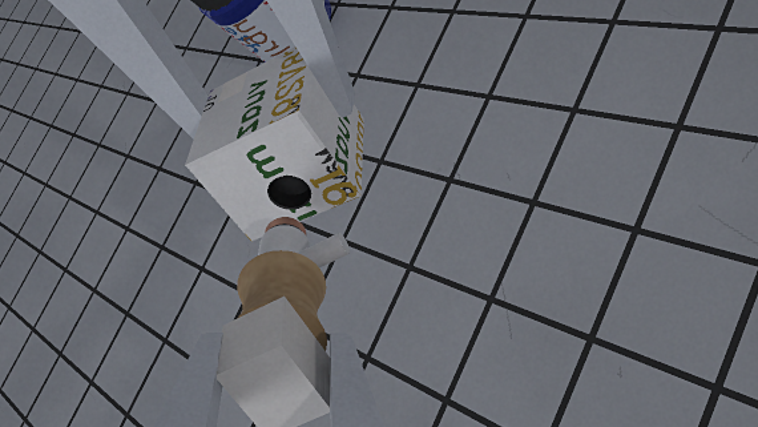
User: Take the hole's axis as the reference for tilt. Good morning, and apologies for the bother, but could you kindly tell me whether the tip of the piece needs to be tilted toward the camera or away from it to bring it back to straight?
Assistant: Toward
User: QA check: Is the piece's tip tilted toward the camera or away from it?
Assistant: The tip is tilted 11° away from the camera.
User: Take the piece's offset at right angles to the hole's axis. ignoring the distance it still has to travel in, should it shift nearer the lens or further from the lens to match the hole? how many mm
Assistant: nearer the lens, 3.1 mm
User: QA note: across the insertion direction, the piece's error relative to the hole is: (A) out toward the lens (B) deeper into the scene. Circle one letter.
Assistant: B
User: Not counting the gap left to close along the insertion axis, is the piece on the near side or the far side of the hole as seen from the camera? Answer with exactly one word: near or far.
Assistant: far
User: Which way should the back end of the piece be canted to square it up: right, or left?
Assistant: It should be canted left.
